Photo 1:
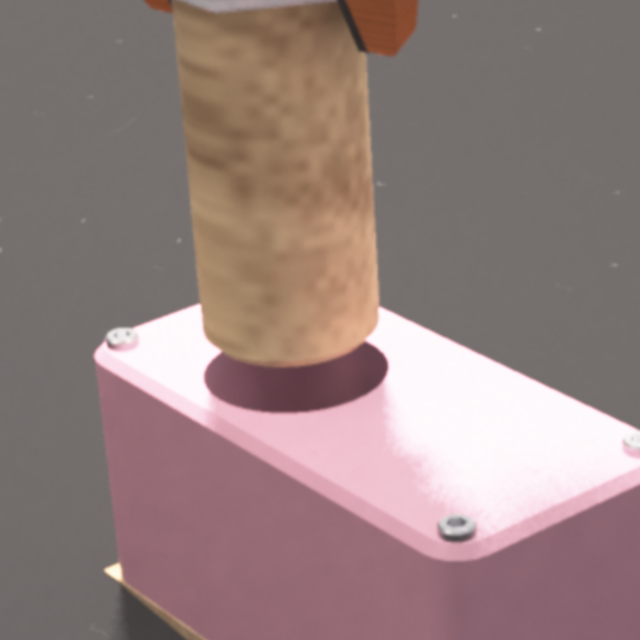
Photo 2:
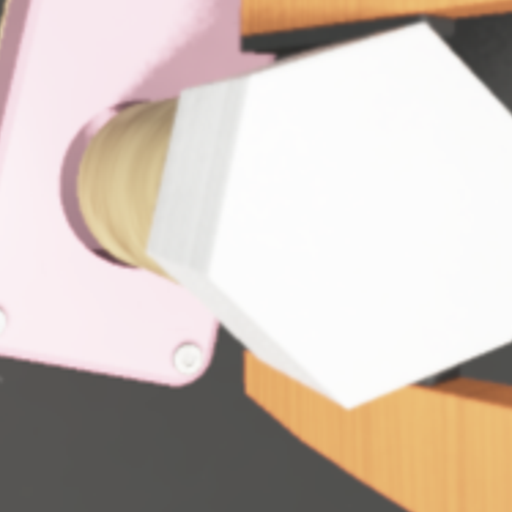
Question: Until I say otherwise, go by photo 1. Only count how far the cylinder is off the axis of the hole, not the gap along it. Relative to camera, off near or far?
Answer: Near
